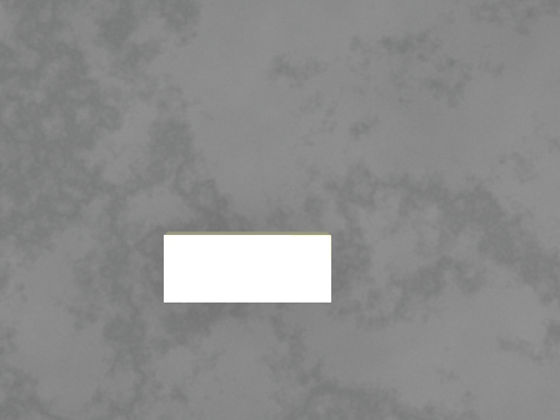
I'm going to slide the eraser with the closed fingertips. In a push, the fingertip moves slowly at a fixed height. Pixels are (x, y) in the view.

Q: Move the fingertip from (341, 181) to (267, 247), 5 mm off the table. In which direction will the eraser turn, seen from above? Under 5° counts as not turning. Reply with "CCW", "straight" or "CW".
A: CW
